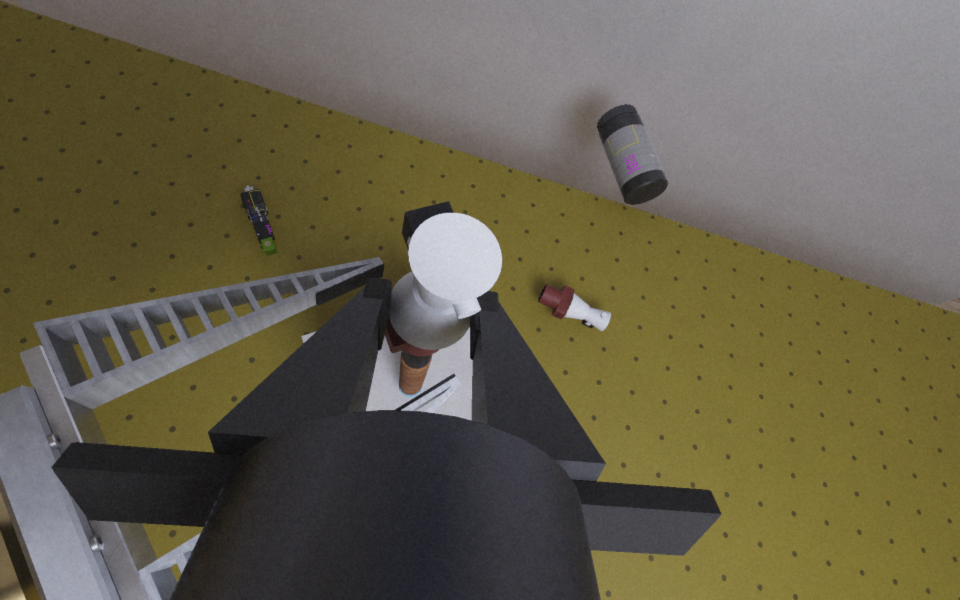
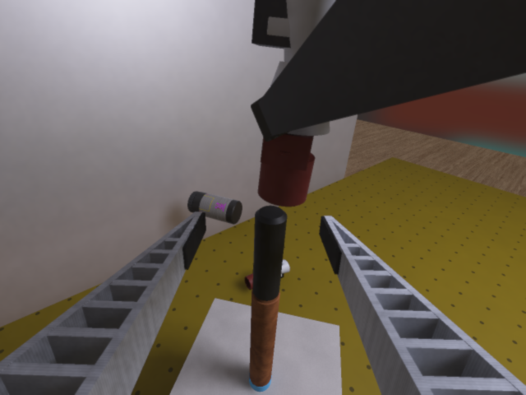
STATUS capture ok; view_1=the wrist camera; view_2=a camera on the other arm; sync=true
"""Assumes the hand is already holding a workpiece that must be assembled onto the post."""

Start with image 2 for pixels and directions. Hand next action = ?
Tilt the workpiece's top 4° left, pivoting on its leading end. Shift the workpiece 4.3 mm left and 3.8 mm away from the camera. Then guide it straight on.
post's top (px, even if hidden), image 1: (422, 324)
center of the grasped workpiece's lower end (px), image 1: (421, 329)
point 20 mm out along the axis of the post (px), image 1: (425, 309)
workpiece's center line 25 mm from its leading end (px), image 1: (429, 312)
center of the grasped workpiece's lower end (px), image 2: (281, 194)
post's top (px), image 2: (271, 211)
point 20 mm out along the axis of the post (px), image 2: (273, 174)
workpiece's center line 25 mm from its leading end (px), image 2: (290, 140)
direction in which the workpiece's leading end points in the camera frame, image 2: [-0.11, 0.87, 0.47]
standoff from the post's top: 12.1 mm
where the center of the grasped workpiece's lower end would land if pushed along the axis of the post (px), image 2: (279, 216)
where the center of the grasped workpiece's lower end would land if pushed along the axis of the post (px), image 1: (419, 337)
